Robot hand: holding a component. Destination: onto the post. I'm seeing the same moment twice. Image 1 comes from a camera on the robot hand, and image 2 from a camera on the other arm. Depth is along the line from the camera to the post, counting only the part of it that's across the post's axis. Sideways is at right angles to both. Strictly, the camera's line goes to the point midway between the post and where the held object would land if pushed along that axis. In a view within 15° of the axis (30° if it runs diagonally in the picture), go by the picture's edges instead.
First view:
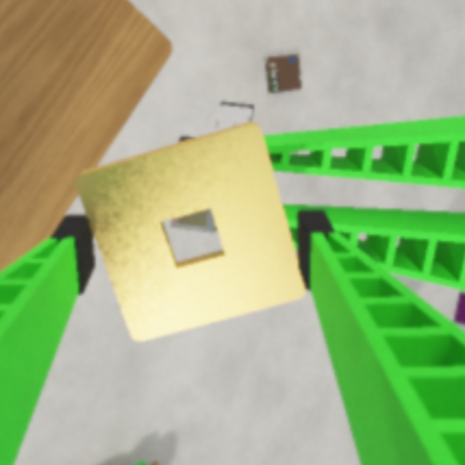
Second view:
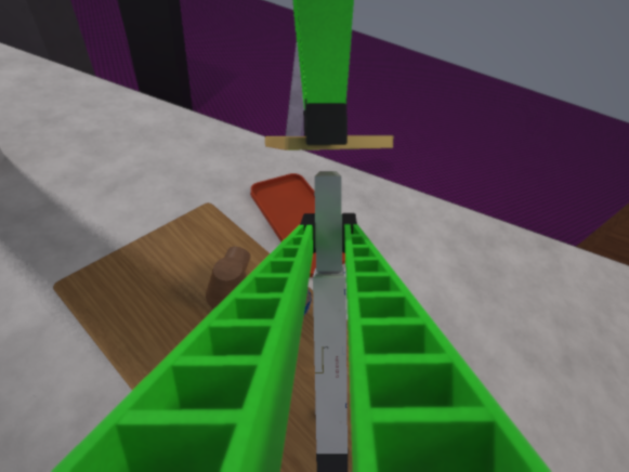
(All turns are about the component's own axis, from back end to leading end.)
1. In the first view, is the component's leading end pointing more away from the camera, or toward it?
Away
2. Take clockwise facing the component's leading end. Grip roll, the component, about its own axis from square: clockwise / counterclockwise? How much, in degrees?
Clockwise, 15°
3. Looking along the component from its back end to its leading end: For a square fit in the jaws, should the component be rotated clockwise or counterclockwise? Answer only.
Clockwise
